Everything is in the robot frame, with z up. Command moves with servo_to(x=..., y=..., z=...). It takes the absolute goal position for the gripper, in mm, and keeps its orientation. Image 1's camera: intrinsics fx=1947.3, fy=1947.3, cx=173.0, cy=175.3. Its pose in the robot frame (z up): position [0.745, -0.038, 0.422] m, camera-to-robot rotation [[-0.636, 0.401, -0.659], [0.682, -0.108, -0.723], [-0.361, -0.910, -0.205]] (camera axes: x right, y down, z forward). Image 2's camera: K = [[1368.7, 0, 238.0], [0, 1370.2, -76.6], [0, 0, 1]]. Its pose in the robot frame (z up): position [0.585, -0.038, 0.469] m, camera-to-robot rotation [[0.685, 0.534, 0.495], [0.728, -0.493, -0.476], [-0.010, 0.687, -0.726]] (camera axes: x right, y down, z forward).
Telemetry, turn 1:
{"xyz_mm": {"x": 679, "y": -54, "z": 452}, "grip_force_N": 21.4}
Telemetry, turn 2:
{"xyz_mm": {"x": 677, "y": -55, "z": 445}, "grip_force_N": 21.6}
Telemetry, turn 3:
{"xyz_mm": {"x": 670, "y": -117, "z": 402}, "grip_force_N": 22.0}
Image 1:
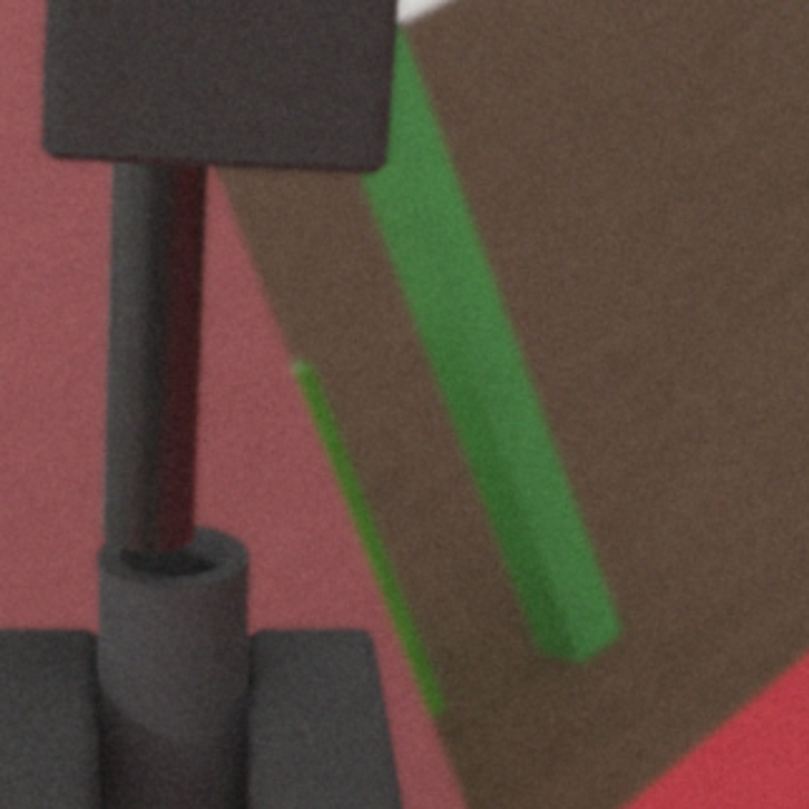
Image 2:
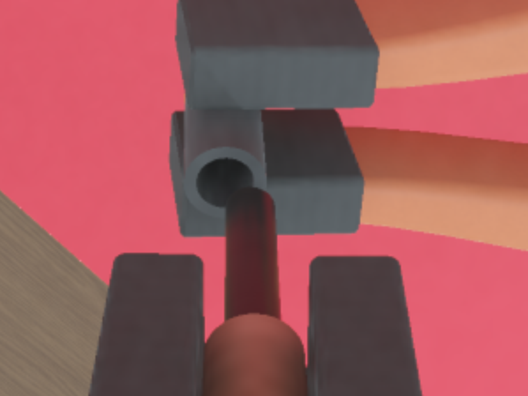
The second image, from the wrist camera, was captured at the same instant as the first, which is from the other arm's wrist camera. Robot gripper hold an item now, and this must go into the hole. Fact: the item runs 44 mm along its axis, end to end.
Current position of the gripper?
{"x": 670, "y": -117, "z": 402}

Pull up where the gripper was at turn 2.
{"x": 677, "y": -55, "z": 445}

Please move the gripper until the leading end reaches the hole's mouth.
servo_to(x=668, y=-119, z=399)
